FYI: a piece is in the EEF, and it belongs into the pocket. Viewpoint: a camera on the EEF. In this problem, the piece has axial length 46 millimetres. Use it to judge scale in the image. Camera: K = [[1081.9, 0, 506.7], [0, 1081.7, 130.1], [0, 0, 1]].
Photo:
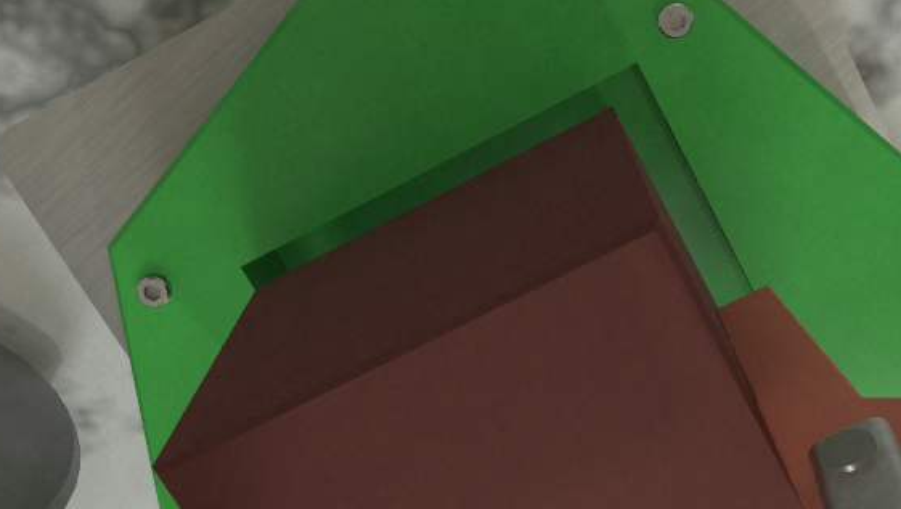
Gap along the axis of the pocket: 1.5 mm
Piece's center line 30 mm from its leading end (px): [529, 483]

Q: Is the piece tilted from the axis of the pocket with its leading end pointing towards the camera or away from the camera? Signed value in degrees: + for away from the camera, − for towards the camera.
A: 0

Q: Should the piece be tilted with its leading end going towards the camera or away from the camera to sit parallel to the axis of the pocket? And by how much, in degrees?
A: 0°

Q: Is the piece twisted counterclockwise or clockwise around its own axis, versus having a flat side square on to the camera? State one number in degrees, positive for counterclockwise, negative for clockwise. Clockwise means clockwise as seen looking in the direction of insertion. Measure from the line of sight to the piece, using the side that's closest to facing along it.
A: 26
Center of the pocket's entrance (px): [538, 351]
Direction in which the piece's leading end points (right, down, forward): [0.00, -0.25, 0.97]

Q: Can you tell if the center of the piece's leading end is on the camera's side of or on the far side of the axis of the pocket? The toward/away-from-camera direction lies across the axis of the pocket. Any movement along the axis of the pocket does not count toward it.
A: Far side
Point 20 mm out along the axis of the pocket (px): [543, 424]

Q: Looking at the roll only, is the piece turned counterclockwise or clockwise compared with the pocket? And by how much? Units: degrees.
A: 0°

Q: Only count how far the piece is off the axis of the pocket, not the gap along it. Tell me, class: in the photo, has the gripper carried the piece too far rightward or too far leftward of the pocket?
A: It has carried it too far leftward.
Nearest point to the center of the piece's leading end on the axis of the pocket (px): [539, 356]
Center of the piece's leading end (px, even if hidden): [525, 361]
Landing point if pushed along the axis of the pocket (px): [525, 356]
